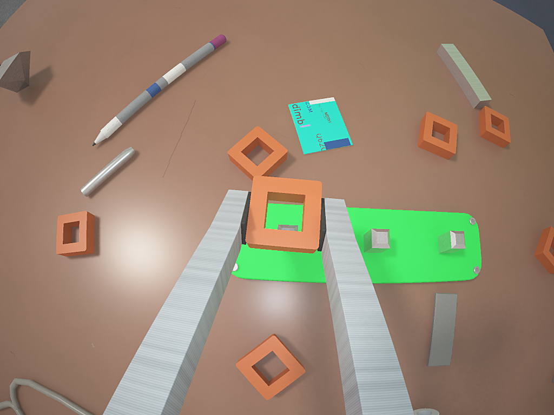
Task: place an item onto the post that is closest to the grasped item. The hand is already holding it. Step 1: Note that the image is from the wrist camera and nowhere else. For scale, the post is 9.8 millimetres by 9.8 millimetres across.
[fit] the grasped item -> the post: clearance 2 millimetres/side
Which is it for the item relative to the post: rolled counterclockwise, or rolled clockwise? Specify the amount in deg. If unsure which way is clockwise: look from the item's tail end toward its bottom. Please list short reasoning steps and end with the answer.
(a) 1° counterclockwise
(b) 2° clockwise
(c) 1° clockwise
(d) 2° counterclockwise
Across its bottom, its midline runs from (251, 215) to (317, 221)
Matched to the post, that would run from (251, 216) to (317, 220)
So it's rolled about 2° clockwise
So: b
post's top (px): (287, 233)
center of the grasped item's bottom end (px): (284, 218)
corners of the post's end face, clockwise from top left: (281, 227), (294, 228), (293, 240), (281, 239)
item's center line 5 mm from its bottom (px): (284, 214)
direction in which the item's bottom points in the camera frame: [0.02, 0.32, 0.95]
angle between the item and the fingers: 58°
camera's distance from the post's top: 13.9 cm
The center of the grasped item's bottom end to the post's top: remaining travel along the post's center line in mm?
Can't tell exactly when looking along the axis: probably 15 to 30 mm. A side view would help.
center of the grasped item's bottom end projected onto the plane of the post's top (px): (283, 233)
